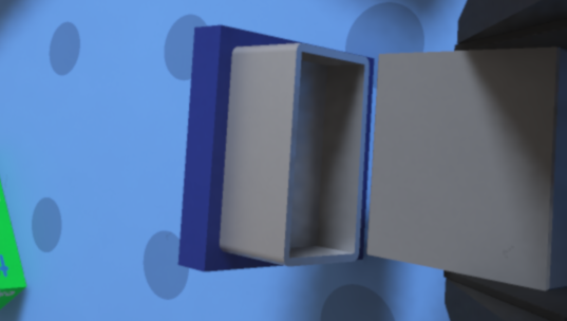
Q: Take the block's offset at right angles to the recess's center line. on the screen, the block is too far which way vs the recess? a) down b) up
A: b
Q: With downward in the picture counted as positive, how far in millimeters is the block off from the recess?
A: -0.9 mm
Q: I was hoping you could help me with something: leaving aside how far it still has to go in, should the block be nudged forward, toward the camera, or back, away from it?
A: back
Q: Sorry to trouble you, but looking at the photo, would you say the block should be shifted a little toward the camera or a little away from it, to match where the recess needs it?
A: away
